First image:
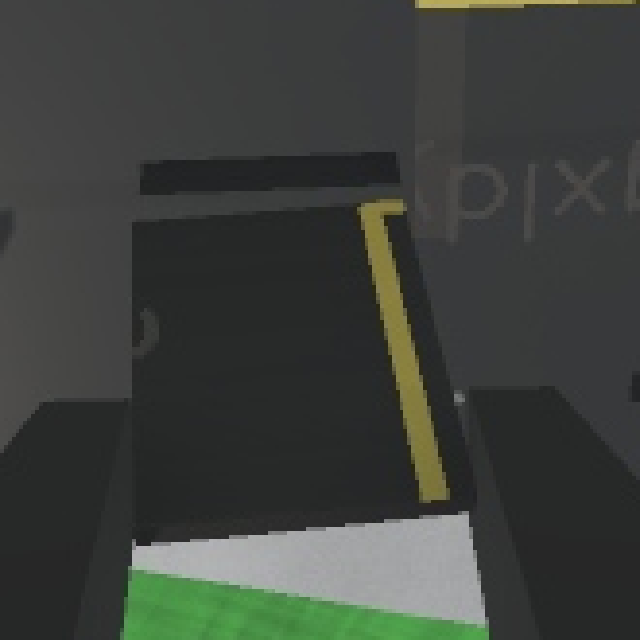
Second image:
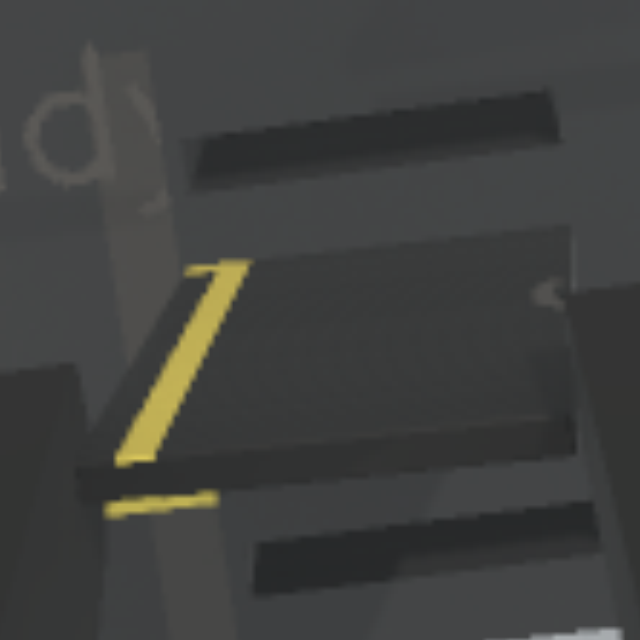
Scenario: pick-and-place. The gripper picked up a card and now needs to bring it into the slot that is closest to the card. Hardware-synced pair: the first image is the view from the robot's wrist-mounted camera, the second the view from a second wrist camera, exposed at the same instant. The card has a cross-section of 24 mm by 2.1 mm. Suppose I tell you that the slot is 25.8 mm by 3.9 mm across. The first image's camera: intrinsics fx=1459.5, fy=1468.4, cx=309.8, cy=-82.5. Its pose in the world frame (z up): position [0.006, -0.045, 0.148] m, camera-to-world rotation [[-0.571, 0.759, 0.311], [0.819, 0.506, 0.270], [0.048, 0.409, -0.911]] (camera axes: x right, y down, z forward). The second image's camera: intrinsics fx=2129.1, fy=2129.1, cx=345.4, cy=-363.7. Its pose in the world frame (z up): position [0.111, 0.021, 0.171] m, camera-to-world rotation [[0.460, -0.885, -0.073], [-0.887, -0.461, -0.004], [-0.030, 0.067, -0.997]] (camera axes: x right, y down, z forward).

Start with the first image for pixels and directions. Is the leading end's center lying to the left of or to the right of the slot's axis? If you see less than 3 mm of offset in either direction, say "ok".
ok
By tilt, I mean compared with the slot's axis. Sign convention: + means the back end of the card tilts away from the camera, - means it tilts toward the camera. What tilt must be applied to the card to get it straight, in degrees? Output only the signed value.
-4.3
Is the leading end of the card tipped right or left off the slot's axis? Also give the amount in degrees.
3.6° left
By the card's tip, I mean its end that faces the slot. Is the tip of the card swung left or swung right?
It's swung left.
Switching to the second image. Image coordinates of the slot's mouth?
(370, 142)
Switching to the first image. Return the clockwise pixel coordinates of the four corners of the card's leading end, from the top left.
(131, 220), (402, 198), (402, 217), (132, 239)
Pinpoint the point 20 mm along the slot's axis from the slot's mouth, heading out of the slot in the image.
(275, 308)
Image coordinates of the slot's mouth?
(269, 173)
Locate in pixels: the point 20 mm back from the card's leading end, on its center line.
(290, 389)
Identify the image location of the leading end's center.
(268, 218)
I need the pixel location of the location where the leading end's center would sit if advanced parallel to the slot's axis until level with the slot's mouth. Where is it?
(265, 140)
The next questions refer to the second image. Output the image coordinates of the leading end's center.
(380, 261)
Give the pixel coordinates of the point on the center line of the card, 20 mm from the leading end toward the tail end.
(347, 373)
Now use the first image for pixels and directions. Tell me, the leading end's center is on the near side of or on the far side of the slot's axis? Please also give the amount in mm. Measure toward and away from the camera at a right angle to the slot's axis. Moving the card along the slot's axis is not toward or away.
3.8 mm to the near side
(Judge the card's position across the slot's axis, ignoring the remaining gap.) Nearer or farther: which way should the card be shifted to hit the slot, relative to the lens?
Farther
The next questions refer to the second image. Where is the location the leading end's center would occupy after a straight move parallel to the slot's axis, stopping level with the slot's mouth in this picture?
(382, 195)
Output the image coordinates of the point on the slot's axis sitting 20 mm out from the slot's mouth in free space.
(363, 245)
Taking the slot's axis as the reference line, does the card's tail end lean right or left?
Left
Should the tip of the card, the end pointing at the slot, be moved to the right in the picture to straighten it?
No
